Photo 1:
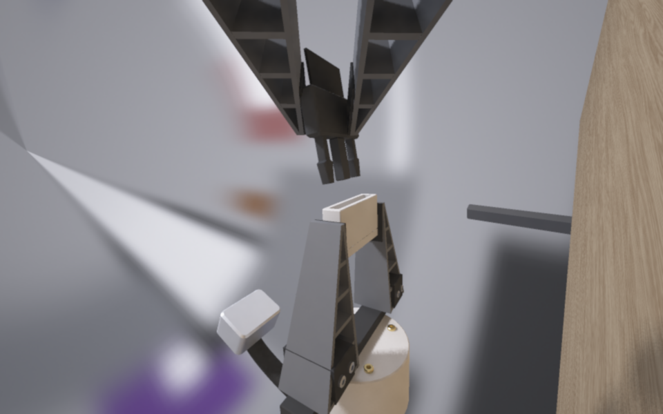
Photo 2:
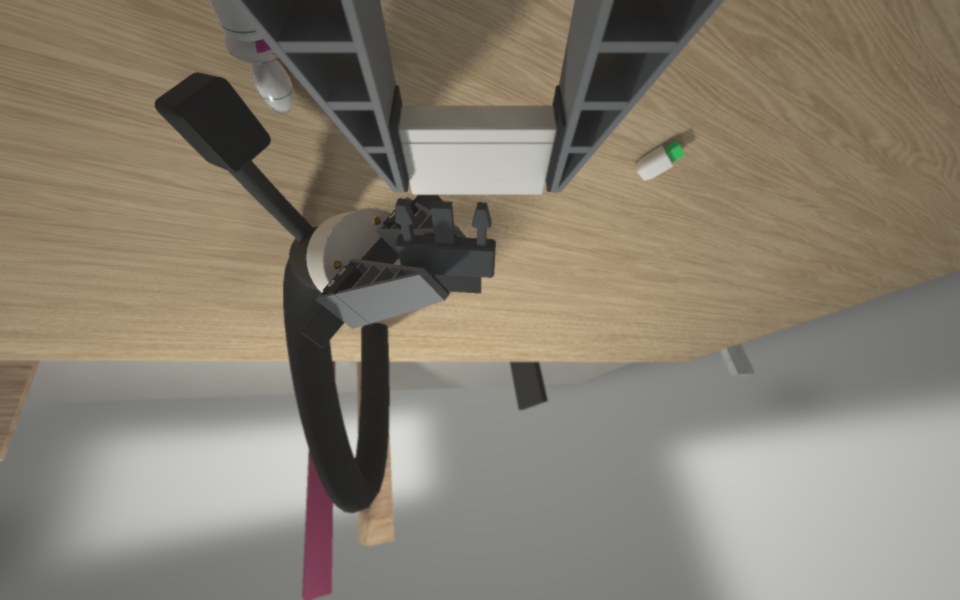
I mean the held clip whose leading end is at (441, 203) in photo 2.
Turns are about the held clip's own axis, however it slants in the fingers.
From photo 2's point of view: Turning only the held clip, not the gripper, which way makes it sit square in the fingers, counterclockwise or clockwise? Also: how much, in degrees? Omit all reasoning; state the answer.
29° clockwise
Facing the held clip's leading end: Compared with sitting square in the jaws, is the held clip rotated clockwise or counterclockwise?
counterclockwise
